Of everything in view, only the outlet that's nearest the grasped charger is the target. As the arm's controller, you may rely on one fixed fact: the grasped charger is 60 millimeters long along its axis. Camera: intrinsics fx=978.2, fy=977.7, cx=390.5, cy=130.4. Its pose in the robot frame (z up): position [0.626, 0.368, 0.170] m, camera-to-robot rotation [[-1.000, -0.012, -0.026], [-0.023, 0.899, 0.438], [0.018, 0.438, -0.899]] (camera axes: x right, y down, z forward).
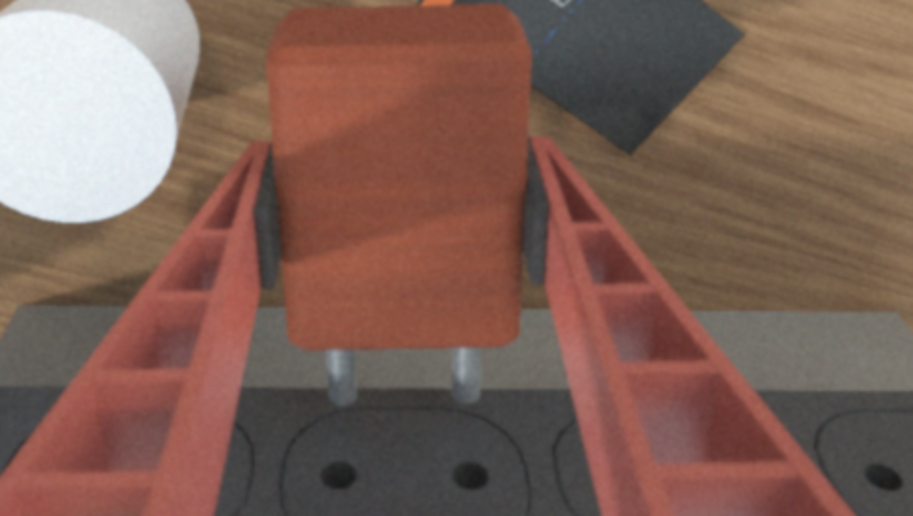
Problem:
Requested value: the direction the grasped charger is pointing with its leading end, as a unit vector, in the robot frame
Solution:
[-0.04, 1.00, 0.03]

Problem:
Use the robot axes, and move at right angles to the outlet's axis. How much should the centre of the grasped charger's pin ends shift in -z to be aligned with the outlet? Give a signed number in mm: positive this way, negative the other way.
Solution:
-12.9

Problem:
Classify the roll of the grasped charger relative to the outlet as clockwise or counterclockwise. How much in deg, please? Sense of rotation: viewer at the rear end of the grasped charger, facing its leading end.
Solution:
clockwise, 1°

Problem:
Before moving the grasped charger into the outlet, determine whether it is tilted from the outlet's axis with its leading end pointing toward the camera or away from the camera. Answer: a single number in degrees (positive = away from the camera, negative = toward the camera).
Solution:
-1

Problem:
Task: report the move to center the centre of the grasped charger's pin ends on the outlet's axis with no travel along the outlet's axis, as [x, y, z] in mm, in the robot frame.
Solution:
[0.3, 0.0, 12.9]

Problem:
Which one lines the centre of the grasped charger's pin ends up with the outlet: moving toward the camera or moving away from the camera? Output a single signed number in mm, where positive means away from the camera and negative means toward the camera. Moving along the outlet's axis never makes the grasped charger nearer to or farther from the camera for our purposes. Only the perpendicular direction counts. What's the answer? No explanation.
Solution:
-12.9

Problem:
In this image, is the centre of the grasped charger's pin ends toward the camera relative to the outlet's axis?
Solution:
no

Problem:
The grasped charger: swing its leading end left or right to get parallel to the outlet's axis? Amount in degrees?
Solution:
left, 2°

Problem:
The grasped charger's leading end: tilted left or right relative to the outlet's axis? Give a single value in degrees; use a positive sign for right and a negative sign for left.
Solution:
+2
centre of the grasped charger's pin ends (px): (404, 397)
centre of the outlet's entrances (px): (404, 475)
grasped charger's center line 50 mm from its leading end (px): (399, 98)
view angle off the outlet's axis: 45°
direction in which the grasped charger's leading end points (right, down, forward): [0.02, 0.91, 0.42]
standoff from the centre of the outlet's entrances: 3.1 mm
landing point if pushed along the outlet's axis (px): (404, 413)
